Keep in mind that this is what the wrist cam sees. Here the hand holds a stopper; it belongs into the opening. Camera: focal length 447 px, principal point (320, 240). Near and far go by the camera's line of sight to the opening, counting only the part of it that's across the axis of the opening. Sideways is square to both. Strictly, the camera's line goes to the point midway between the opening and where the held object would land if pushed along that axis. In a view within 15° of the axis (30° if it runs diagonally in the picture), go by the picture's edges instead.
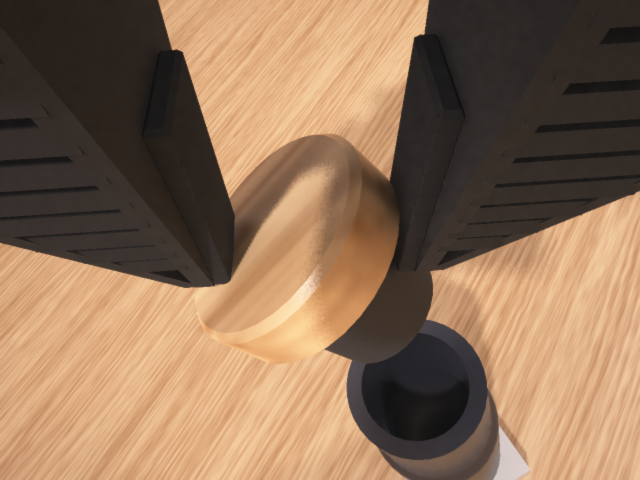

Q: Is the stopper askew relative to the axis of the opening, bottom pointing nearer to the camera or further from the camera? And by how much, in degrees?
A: 12 degrees nearer
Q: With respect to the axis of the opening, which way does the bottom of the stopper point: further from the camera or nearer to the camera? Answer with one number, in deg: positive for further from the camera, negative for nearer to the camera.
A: -12
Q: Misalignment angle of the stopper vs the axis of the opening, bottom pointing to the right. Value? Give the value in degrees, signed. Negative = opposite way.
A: 20
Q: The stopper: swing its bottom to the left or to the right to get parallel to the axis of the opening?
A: Left
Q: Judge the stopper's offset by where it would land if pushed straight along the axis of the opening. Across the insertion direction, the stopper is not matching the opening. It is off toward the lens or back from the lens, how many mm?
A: Back from the lens, 5 mm.
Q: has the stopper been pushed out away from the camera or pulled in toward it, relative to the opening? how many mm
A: pushed out away from the camera, 5 mm
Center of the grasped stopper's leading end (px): (377, 301)
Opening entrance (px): (413, 383)
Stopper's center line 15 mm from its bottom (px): (317, 261)
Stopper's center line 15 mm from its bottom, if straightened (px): (353, 255)
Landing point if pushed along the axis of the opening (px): (408, 361)
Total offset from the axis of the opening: 5 mm
